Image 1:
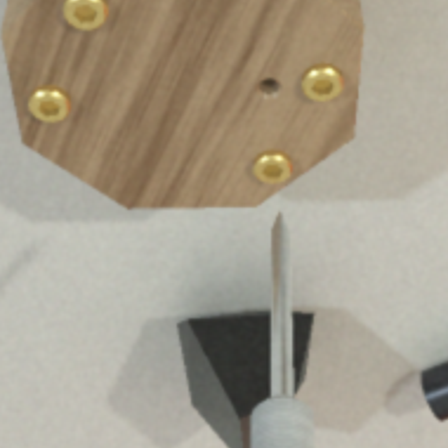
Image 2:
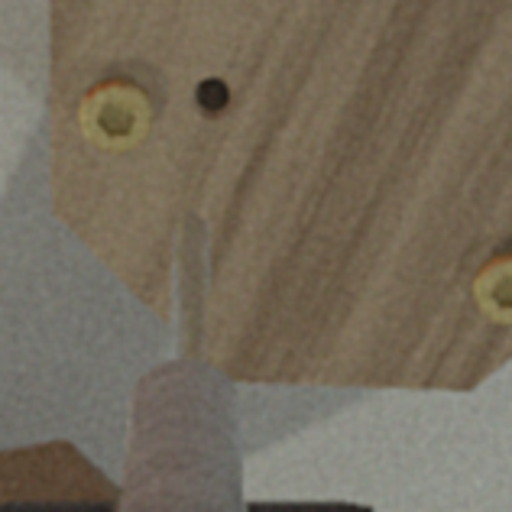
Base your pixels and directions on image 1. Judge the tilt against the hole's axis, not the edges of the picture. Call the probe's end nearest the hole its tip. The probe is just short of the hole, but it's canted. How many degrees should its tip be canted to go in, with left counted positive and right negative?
+2°
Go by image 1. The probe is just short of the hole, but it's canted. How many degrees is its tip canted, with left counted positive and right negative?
-2°
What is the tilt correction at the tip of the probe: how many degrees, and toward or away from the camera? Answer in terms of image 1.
2° toward the camera
